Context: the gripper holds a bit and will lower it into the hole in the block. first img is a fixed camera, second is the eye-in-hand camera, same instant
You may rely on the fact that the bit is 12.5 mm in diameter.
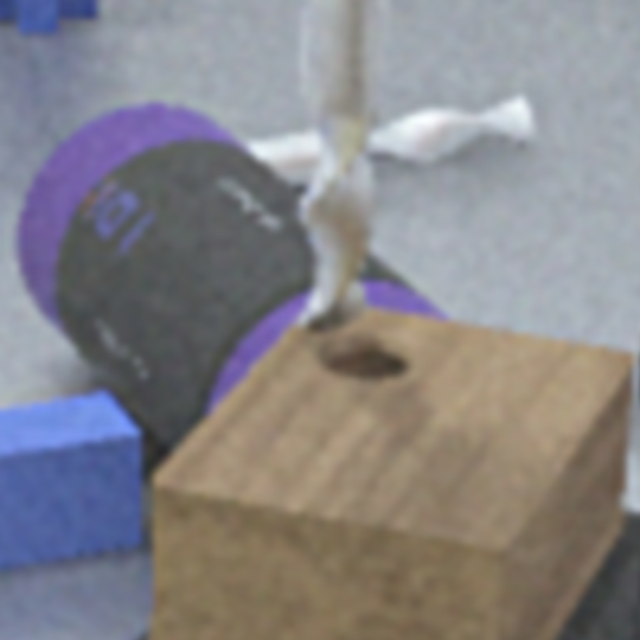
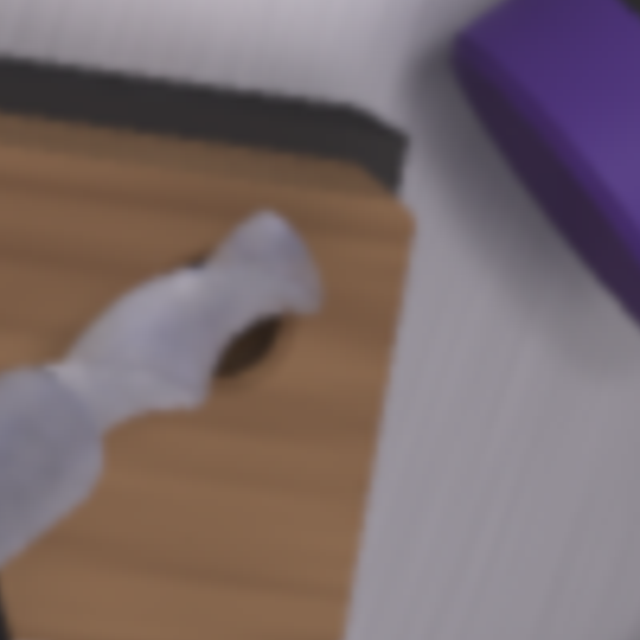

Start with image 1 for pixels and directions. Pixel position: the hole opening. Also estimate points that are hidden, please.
[367, 358]
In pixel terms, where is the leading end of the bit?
[332, 316]
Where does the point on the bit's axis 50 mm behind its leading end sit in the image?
[340, 120]
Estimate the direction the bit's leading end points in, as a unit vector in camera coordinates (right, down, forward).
[-0.04, 0.55, 0.83]
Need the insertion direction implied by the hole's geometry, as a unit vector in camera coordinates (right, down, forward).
[-0.03, 0.89, 0.46]
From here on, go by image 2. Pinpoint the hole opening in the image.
[220, 320]
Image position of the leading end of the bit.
[287, 262]
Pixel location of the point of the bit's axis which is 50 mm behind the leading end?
[77, 411]
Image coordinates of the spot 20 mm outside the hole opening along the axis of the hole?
[239, 363]
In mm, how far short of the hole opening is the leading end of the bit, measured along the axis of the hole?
3.7 mm
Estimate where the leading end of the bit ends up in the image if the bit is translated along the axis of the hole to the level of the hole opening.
[283, 255]
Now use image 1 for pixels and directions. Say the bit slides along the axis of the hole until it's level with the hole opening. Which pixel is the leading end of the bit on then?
[332, 336]
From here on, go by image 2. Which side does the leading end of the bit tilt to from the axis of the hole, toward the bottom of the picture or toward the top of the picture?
Up
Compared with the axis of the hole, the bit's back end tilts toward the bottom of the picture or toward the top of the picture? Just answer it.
Down
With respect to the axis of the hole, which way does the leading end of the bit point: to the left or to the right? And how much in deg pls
Right, 28.4°
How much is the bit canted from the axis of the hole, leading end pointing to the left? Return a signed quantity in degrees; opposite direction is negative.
-28.4
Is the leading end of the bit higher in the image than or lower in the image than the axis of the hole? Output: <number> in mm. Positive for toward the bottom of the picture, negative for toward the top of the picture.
-7.4
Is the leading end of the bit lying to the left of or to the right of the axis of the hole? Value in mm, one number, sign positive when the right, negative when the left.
6.8
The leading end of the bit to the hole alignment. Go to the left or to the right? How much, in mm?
Left, 6.8 mm
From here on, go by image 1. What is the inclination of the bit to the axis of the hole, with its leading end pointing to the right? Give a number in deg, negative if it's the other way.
-0.5
